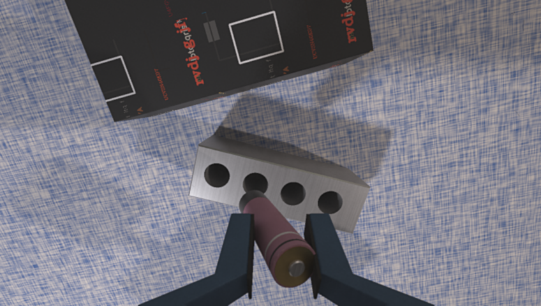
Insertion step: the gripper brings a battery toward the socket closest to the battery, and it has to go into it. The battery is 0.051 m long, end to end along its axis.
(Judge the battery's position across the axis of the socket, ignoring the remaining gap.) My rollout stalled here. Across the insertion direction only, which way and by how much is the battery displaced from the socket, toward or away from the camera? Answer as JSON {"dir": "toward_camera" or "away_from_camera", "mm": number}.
{"dir": "away_from_camera", "mm": 1}
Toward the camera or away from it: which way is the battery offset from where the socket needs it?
Away
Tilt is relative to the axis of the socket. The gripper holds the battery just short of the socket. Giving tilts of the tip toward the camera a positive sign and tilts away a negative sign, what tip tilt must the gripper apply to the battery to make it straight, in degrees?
+4.9°
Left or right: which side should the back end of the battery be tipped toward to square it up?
Left
